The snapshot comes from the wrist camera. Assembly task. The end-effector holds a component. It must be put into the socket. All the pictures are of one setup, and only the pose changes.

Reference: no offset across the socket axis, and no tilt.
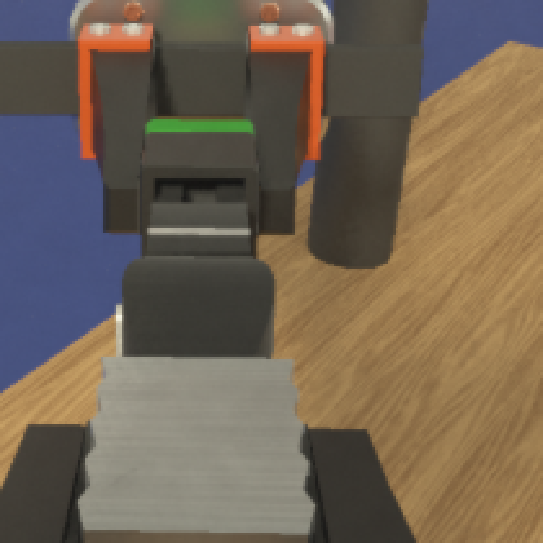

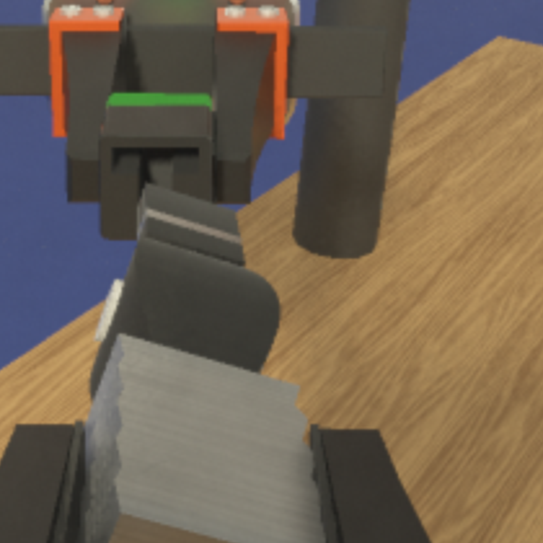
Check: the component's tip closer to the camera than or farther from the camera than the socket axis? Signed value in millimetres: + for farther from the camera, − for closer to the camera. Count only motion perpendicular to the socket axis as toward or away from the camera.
0.4
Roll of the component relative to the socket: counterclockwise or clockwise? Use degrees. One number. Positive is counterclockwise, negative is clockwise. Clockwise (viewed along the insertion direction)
-19
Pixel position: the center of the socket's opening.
[155, 188]

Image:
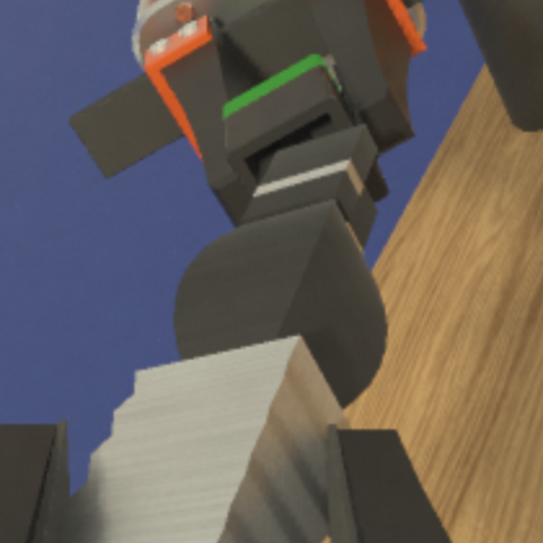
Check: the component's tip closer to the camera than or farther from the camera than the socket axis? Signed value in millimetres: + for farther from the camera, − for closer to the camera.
-1.3
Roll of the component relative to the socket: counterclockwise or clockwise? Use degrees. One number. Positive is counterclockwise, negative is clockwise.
-4
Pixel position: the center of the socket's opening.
[308, 174]

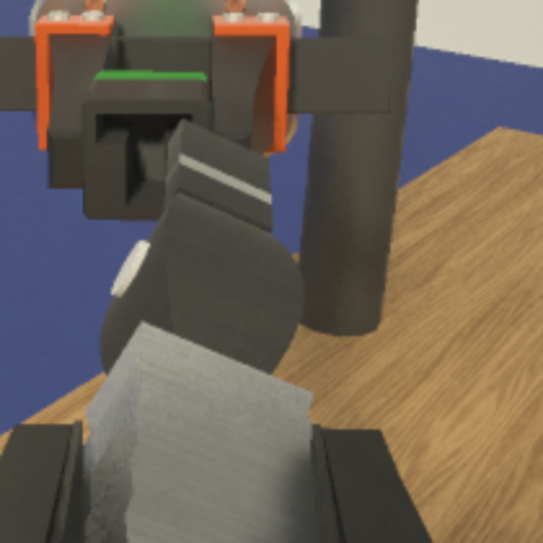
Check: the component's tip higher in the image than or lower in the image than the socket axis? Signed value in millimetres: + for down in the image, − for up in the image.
1.2
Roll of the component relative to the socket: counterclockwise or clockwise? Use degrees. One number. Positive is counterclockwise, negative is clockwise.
-27
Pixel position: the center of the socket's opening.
[144, 160]

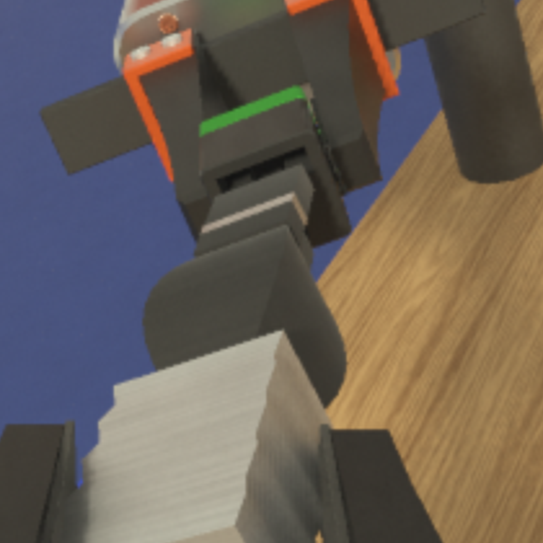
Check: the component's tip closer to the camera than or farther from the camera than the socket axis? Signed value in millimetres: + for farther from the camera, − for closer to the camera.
0.0
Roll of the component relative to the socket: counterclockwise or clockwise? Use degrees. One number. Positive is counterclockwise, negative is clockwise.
4
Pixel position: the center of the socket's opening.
[276, 203]

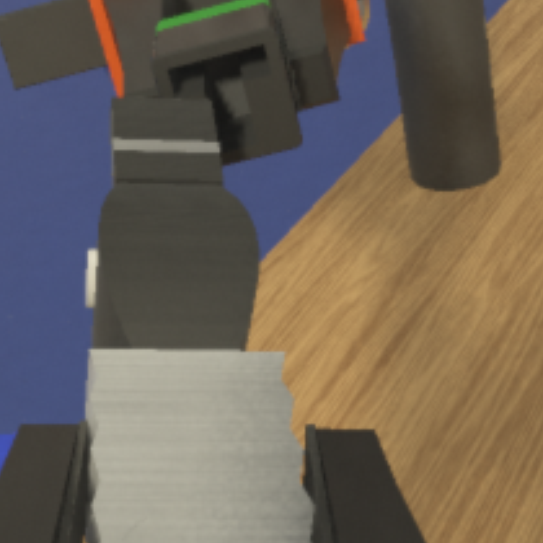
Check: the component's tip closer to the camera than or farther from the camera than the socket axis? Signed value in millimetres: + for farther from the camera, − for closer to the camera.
4.4
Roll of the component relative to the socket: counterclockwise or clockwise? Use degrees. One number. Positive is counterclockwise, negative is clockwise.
-20
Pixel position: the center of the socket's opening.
[227, 103]

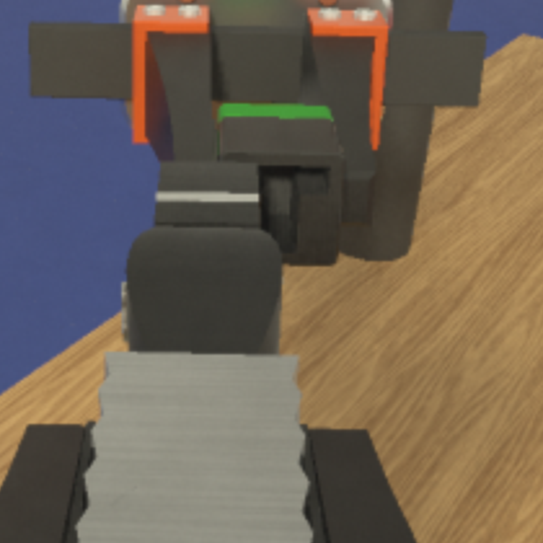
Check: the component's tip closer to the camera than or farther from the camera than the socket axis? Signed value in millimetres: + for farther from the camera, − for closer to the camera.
-3.9
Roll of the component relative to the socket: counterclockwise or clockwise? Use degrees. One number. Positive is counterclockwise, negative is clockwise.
1
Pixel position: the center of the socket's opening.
[280, 210]
